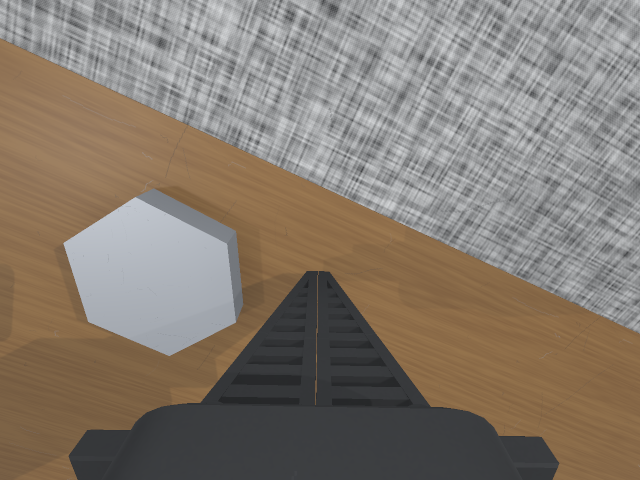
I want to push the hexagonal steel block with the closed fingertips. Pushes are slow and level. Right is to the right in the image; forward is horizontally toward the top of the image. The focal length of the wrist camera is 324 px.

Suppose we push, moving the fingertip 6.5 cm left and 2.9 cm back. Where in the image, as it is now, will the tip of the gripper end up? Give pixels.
(168, 339)

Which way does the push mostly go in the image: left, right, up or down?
left

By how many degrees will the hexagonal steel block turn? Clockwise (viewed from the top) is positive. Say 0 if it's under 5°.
43
